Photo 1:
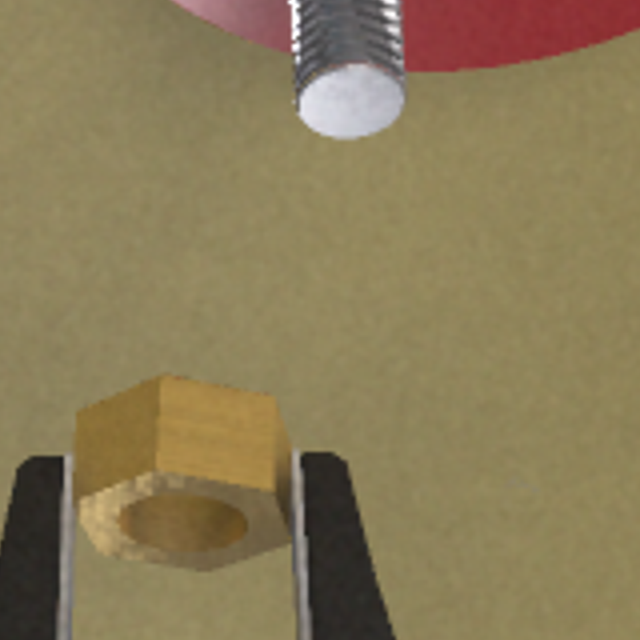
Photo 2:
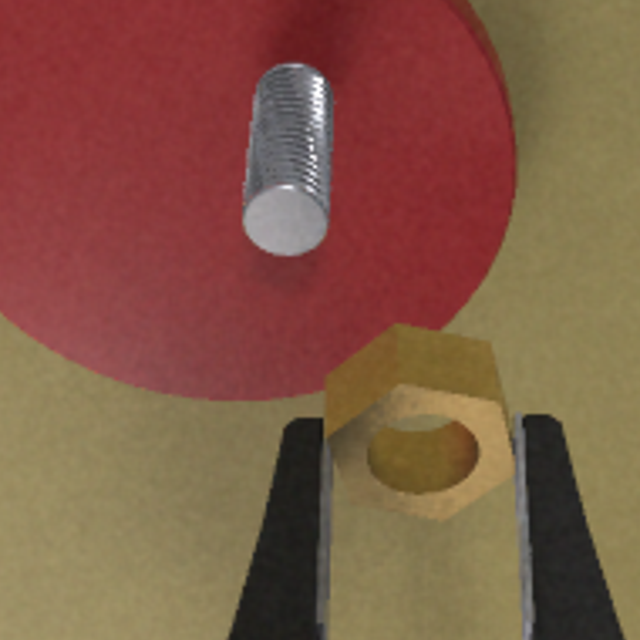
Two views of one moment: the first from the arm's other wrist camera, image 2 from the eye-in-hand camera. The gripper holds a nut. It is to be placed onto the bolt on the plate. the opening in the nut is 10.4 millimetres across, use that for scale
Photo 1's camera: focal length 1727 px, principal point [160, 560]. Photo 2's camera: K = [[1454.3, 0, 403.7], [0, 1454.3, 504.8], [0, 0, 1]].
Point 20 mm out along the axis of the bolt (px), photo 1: [360, 297]
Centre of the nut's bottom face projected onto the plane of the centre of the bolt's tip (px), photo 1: [187, 124]
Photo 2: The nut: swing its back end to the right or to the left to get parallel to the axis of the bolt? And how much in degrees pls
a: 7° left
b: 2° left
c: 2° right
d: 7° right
b
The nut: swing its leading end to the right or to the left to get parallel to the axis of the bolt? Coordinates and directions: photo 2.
Right
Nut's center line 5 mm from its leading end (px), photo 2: [420, 429]
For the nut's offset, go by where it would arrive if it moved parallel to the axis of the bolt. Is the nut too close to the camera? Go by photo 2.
Yes.
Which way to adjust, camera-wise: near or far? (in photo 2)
Far.
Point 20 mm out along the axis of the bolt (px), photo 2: [276, 340]
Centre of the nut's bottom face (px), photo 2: [417, 392]
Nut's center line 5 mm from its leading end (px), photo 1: [184, 484]
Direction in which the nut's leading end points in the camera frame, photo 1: [0.05, -0.91, 0.42]
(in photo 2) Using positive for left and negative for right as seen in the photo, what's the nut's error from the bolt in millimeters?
-14 mm
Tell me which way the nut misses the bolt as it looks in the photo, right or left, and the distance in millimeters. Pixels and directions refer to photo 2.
Right, 14 millimeters
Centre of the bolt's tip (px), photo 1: [351, 104]
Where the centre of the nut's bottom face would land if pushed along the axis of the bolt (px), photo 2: [412, 200]
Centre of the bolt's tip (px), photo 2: [285, 222]
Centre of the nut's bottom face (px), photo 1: [187, 429]
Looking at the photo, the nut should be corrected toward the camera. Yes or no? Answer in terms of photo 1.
Yes
